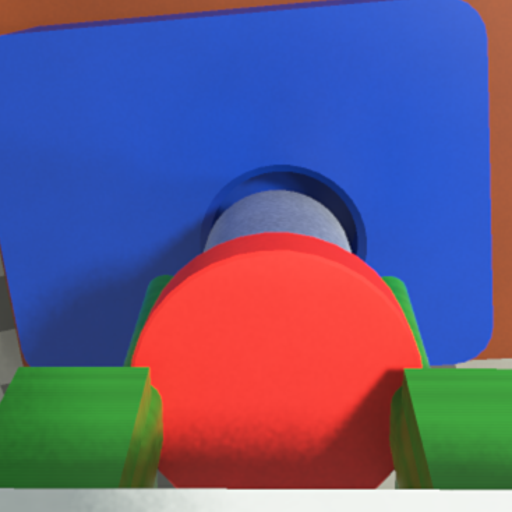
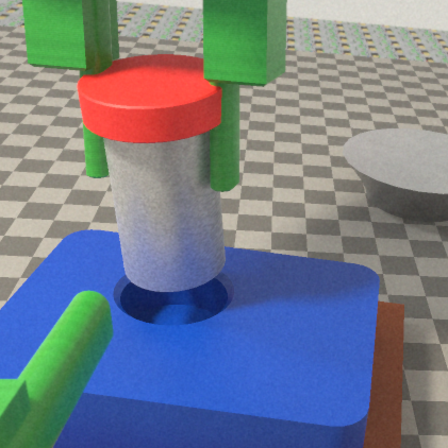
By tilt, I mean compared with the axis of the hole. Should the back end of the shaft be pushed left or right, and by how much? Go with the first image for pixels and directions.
Left, 3°

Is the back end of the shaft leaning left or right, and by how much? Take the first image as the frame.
Right, 3°

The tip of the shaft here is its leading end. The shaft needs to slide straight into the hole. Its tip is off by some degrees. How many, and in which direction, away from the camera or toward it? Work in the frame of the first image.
6 degrees, away from the camera.
